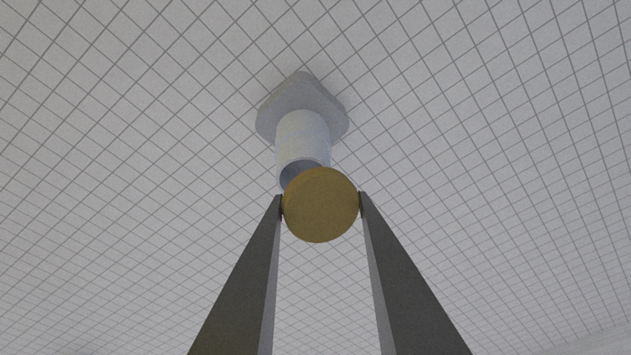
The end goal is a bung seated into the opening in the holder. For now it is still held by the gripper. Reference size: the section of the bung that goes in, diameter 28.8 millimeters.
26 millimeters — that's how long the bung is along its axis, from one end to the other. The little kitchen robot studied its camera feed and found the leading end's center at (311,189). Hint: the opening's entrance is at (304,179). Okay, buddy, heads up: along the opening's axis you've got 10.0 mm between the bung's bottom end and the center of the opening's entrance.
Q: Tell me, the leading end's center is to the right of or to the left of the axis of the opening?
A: right
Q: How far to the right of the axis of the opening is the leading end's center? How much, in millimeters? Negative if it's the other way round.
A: +3.9
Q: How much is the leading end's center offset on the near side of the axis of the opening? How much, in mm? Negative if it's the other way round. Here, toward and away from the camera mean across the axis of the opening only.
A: +0.2
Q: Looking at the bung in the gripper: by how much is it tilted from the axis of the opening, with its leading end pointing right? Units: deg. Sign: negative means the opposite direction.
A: -12.1
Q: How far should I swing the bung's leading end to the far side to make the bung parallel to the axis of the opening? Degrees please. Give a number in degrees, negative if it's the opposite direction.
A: -15.1
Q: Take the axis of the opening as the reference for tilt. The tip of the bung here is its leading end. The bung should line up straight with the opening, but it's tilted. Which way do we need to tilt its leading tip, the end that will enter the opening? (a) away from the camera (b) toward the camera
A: b
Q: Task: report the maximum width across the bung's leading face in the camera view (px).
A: 44 px
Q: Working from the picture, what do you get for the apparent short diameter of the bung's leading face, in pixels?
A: 39 px
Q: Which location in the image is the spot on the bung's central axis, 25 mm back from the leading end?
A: (322,208)
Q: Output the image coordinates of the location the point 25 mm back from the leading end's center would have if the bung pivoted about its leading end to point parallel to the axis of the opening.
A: (312,220)
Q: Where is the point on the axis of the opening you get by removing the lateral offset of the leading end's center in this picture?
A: (304,190)
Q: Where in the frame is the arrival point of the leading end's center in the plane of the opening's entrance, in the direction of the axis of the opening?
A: (310,179)
